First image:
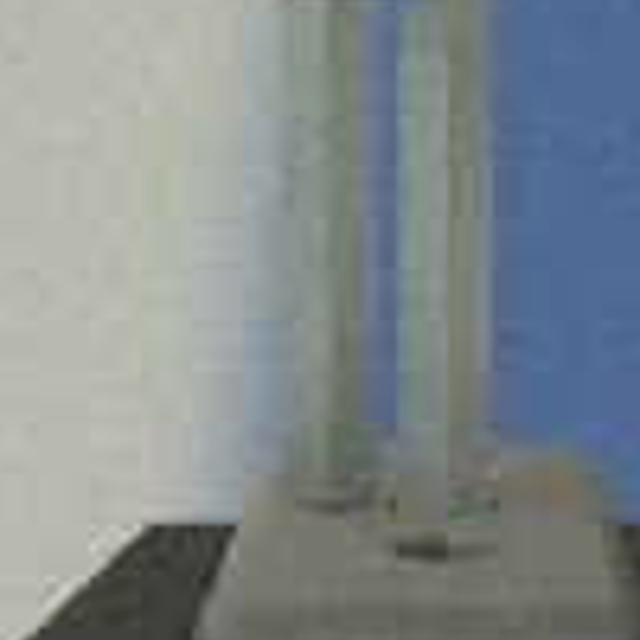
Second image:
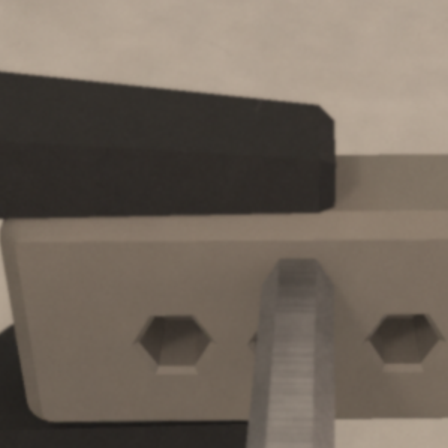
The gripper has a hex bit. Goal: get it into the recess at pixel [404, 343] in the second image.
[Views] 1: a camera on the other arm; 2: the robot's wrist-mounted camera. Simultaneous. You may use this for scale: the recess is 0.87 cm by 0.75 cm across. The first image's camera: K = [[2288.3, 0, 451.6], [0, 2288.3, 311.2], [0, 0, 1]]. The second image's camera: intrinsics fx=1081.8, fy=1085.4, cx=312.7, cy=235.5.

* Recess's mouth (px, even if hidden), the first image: (447, 471)
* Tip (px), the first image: (332, 499)
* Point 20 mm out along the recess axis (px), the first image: (446, 242)
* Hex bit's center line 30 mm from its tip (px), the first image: (329, 131)
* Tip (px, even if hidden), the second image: (298, 282)
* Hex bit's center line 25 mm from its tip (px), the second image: (291, 431)
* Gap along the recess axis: 0.3 mm
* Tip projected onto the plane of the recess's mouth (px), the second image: (298, 281)
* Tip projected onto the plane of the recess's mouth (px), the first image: (332, 503)

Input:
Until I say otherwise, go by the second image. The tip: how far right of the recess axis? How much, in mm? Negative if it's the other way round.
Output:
-11.9

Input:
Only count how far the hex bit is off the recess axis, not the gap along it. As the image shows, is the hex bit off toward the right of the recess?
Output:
No

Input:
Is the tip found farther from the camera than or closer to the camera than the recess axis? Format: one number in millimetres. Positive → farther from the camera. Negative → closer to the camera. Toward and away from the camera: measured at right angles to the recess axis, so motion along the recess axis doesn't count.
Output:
-10.5

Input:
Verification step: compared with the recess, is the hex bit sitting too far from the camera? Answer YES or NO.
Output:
NO
